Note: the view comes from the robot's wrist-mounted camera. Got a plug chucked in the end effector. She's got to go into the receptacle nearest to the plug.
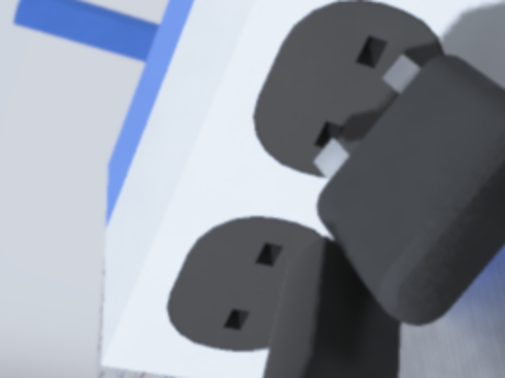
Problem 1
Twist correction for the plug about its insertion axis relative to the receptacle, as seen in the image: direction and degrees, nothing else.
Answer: counterclockwise 21.5°
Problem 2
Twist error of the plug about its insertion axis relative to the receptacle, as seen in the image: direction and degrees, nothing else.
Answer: clockwise 21.5°
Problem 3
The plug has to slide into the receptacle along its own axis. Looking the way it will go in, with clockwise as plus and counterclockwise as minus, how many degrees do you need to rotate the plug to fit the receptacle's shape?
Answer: -21.5°
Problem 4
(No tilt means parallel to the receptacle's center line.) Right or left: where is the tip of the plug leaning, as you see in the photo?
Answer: left
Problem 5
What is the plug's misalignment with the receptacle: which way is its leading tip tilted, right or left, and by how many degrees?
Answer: Left, 13.6 degrees
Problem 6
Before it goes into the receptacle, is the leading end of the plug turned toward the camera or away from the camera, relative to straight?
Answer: away
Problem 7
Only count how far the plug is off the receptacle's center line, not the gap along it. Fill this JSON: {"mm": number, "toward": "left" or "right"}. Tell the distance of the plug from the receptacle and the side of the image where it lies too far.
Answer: {"mm": 1.8, "toward": "right"}
